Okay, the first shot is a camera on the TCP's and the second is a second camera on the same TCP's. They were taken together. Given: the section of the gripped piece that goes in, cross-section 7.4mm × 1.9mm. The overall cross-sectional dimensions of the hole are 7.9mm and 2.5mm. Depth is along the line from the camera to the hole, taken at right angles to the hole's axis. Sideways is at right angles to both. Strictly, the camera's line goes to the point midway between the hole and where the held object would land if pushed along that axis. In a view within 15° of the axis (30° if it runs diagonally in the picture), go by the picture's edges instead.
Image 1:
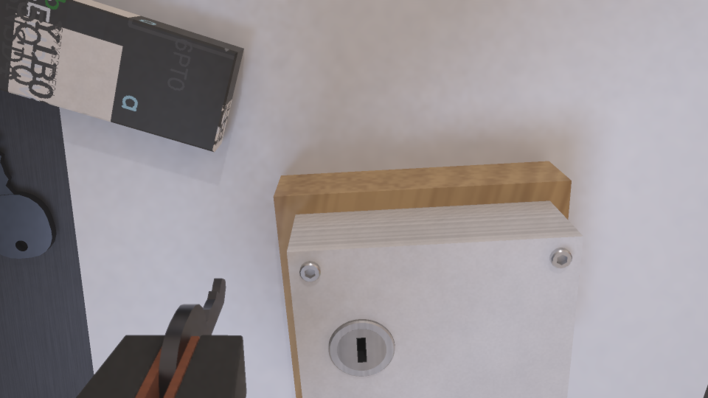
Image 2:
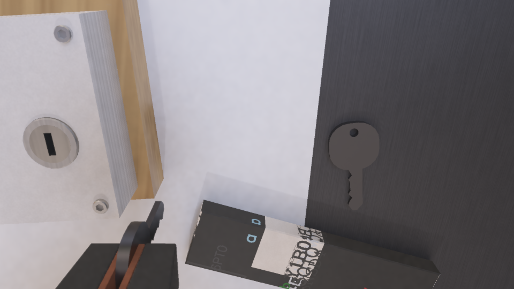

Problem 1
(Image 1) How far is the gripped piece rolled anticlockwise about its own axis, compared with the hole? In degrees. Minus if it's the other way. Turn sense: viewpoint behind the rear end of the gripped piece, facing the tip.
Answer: -4
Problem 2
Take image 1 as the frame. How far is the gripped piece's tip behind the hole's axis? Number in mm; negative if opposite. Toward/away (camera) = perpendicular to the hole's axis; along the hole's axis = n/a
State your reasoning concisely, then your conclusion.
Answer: Image 1: tip at (221, 283), hole at (361, 350)
Image 2: tip at (161, 206), hole at (50, 144)
Let g be the gap along the axis, d the offset away from image 1's camera, and s the offset to the right in image 1
s ≈ -38.4 mm
In image 1 it looks -17.3 mm out along the axis: 0.59 g + 0.79 d + 0.17 s = -17.3
In image 2 it looks -12.0 mm out along the axis: 0.55 g - 0.6 d + 0.59 s = -12.0
Solving: g = 2.5 mm, d = -15.5 mm
Final answer: -15.5
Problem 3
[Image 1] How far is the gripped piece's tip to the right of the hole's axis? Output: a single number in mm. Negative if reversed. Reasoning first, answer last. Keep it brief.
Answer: Tip at (221, 283), hole at (361, 350)
Gap along the axis ≈ 2.5 mm
Pushed straight in, it lands at (223, 278)
Its miss has a component of 147.5 px to the left
Scale that way ≈ 3.84 px/mm
Offset = 147.5 / 3.84 = 38.4 mm
Final answer: -38.4
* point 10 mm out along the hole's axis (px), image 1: (362, 374)
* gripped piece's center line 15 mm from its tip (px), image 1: (207, 316)
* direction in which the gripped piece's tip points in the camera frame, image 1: [-0.02, -0.35, 0.94]
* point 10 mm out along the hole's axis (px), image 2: (34, 155)
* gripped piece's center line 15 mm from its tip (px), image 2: (150, 230)
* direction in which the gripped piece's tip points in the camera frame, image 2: [-0.02, -0.35, 0.94]
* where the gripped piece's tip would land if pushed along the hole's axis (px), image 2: (162, 202)
